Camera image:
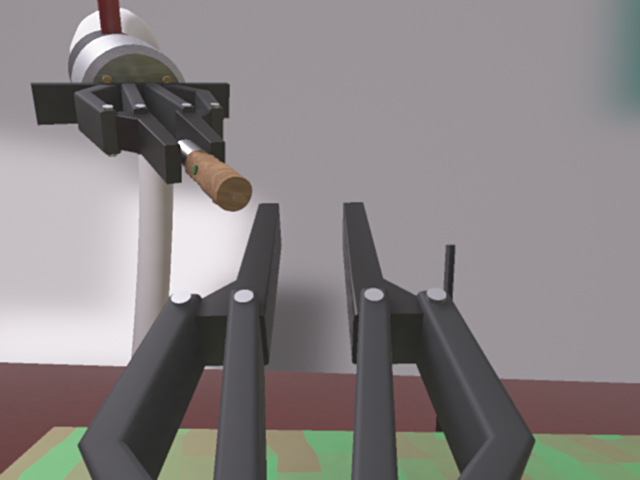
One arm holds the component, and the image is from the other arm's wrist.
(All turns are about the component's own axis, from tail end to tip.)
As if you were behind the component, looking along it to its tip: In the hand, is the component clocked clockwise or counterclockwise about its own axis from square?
Counterclockwise
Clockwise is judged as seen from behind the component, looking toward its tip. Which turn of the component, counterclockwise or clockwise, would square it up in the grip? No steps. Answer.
Clockwise
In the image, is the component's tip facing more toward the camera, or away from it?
Toward
